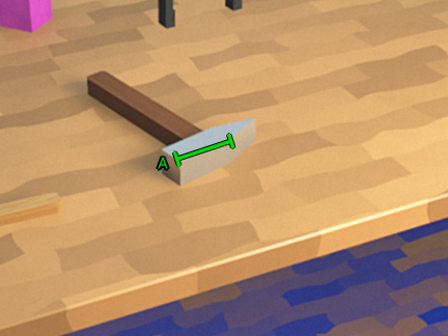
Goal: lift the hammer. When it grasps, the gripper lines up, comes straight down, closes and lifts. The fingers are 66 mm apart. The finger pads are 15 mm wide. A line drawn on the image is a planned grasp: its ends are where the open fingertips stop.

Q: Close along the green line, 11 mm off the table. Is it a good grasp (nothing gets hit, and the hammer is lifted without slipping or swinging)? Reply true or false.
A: false
